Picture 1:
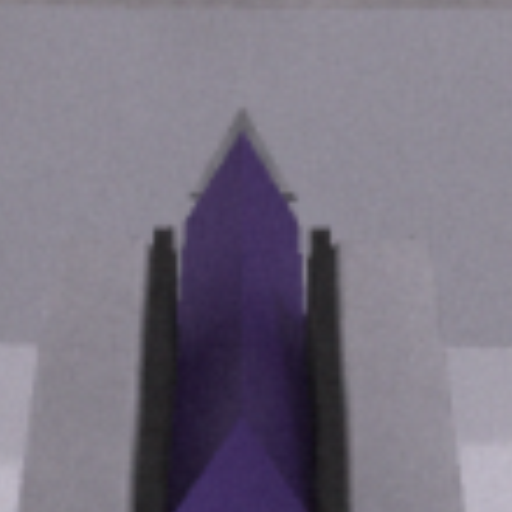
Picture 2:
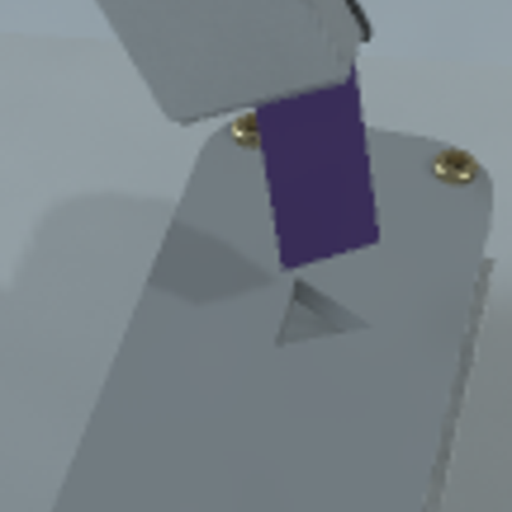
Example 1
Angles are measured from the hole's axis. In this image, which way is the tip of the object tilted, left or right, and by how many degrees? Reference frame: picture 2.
Right, 11 degrees
